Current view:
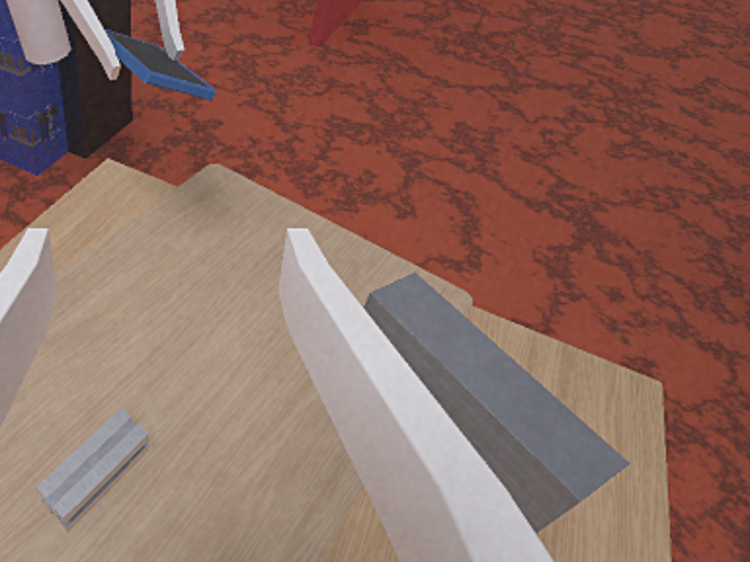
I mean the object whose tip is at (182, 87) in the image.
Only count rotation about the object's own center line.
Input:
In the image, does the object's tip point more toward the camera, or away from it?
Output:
toward

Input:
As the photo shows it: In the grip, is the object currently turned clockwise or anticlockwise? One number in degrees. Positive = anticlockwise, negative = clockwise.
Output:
-28

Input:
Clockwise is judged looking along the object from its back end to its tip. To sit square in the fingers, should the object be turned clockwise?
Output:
yes
